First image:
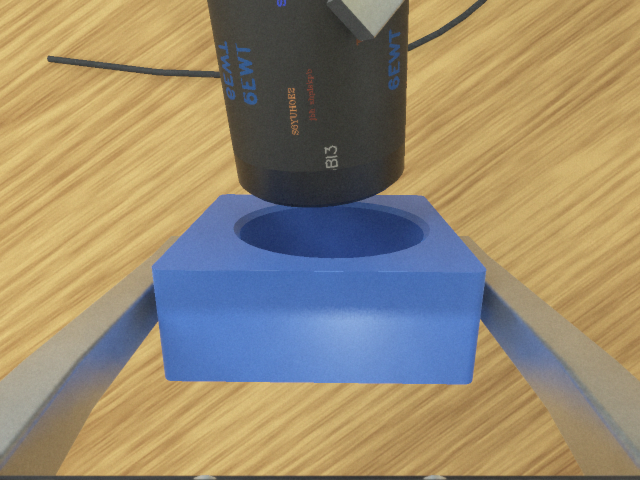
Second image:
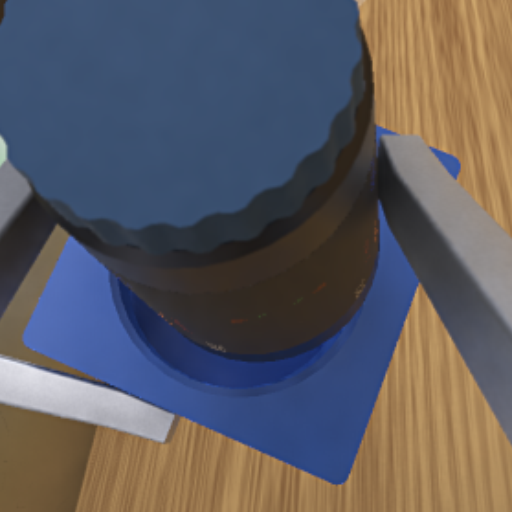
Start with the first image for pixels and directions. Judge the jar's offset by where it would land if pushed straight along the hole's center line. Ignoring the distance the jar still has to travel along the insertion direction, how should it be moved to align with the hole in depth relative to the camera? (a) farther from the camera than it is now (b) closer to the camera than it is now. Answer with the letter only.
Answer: b

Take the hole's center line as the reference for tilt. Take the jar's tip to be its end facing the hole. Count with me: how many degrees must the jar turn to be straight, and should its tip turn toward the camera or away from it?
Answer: 13 degrees, toward the camera.

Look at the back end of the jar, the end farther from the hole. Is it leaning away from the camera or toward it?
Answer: Toward it

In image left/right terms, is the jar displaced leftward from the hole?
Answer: Yes

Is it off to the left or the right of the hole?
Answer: left

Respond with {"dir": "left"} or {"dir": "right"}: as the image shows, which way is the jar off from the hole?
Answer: {"dir": "left"}

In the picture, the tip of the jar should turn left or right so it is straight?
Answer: left

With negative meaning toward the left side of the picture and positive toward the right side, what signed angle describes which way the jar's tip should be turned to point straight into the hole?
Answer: -4°
